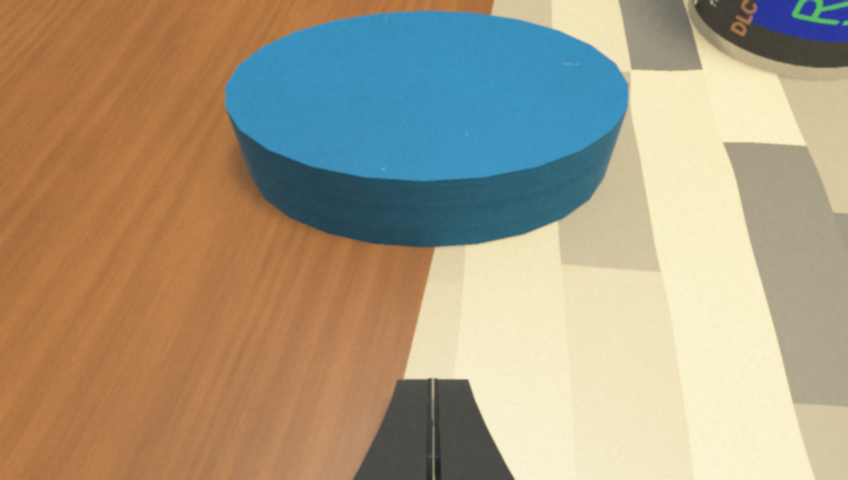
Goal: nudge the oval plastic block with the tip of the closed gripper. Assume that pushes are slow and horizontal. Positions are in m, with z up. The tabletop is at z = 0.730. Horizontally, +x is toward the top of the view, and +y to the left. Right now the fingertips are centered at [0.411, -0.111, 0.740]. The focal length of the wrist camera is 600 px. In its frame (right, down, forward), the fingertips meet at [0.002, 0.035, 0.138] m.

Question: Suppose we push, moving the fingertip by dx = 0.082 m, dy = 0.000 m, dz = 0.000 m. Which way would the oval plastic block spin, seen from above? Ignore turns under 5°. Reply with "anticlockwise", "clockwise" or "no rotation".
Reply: no rotation
